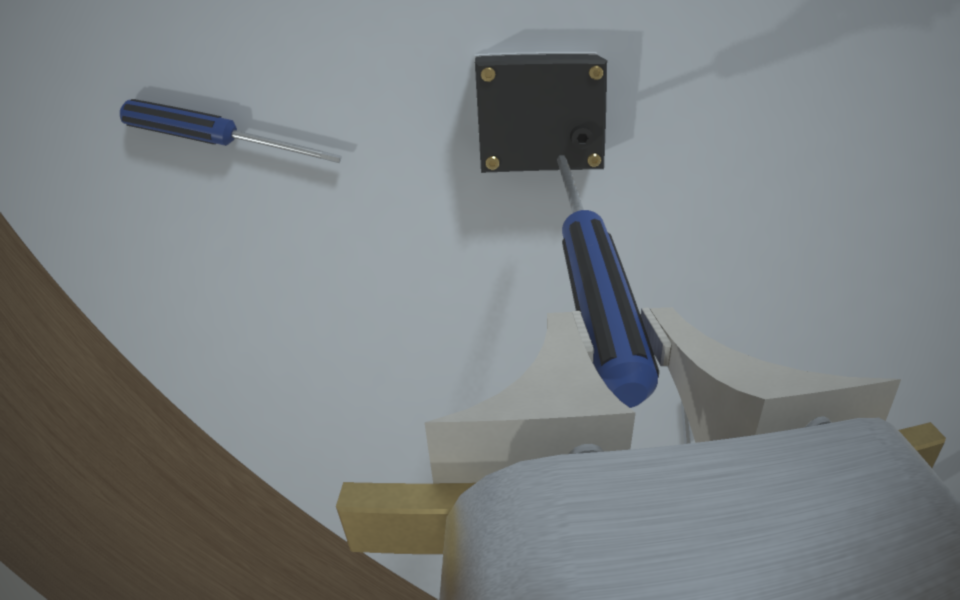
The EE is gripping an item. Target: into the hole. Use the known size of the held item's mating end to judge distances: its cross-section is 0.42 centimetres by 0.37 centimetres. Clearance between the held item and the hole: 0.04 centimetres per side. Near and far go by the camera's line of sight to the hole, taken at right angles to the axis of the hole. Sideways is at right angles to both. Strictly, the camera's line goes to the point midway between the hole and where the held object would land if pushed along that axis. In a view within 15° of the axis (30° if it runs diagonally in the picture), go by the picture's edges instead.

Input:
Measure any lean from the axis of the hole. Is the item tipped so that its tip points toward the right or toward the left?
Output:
Its tip points toward the right.
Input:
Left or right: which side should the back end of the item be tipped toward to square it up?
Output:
Right
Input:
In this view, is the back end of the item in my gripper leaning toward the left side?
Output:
Yes
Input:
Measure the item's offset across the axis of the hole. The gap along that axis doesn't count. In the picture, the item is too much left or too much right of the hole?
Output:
Too much left
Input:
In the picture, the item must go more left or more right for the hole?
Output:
More right
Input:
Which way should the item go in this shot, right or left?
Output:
It should go right.
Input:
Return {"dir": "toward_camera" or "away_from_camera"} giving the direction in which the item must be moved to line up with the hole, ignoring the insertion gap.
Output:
{"dir": "toward_camera"}
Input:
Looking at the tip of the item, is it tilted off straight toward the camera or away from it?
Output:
Toward
